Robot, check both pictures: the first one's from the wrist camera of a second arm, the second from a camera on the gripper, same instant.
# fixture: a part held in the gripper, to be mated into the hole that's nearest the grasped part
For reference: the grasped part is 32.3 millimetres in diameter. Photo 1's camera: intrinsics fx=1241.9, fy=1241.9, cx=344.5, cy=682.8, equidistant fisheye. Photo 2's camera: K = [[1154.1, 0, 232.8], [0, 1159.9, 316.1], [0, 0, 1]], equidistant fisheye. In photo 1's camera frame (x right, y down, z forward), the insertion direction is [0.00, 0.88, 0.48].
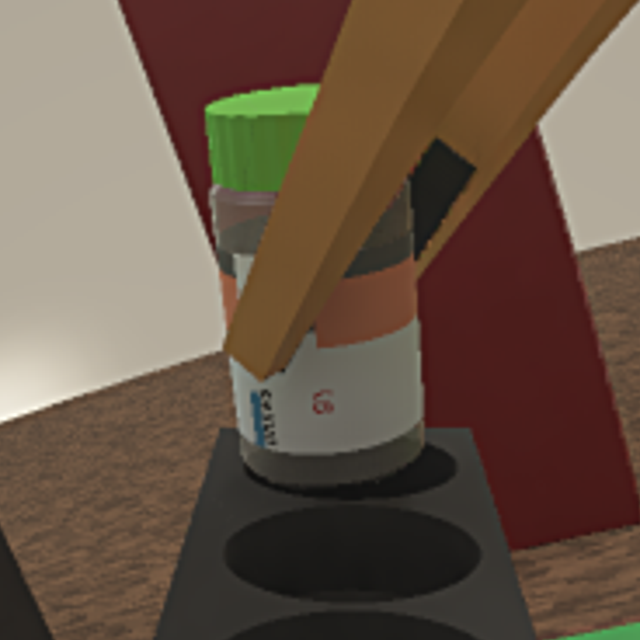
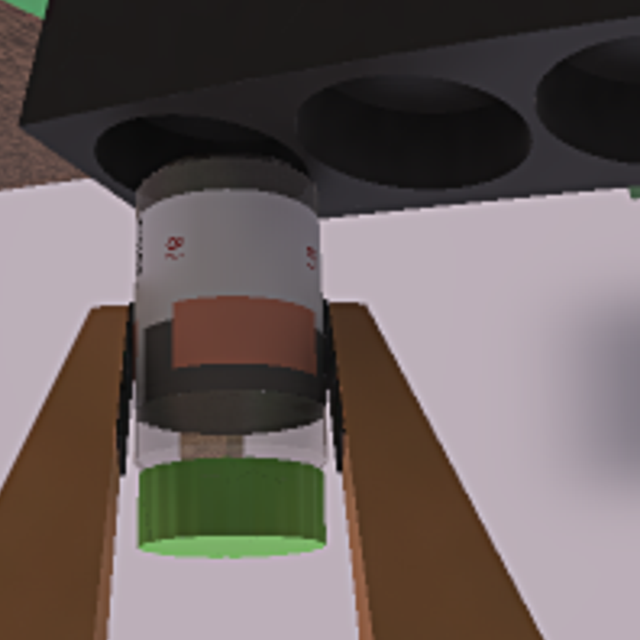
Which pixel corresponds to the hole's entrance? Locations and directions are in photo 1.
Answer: [350, 463]

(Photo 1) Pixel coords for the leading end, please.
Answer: [334, 454]

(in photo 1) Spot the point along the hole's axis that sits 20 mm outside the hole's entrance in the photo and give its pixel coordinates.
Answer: [351, 357]

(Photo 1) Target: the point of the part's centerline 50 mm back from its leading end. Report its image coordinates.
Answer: [308, 179]

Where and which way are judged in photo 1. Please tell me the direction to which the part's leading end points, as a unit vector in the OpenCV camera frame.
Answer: [0.08, 0.81, 0.58]

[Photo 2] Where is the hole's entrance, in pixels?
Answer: [201, 167]

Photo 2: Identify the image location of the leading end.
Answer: [227, 187]

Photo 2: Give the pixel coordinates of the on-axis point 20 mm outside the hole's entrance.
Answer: [184, 271]

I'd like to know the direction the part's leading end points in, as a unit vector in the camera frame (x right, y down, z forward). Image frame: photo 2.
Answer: [-0.01, -0.95, 0.31]

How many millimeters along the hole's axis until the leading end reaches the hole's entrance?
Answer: 3.1 mm

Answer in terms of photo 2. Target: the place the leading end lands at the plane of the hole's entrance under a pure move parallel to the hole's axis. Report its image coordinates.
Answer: [229, 171]

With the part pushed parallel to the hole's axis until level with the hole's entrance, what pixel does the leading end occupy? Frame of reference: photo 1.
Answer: [334, 471]

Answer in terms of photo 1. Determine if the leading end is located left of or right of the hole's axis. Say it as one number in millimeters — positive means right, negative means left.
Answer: -3.0

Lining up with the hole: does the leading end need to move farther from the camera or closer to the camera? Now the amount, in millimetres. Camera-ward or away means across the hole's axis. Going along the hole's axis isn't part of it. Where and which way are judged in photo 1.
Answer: farther, 4.2 mm

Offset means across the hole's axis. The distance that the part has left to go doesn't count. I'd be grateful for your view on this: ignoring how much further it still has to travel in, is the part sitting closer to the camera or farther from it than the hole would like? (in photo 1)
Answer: closer

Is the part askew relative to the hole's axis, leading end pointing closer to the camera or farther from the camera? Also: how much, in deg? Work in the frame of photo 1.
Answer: farther, 7 deg

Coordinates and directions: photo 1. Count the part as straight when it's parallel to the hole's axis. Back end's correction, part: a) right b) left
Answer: a
